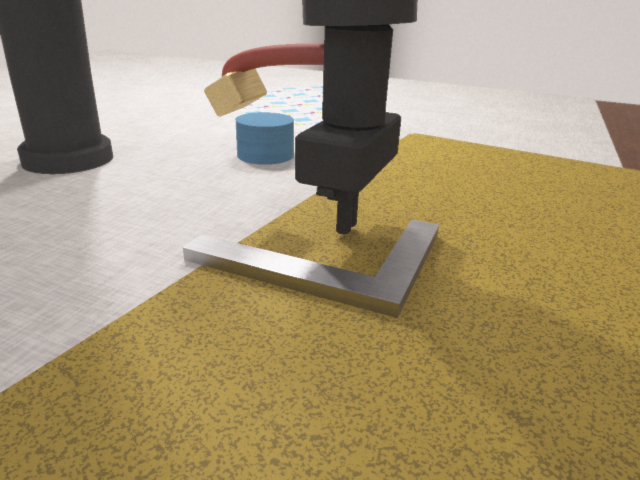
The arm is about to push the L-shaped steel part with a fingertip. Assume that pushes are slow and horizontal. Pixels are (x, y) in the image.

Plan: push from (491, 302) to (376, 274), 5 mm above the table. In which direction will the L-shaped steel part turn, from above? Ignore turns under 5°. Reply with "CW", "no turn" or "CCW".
no turn
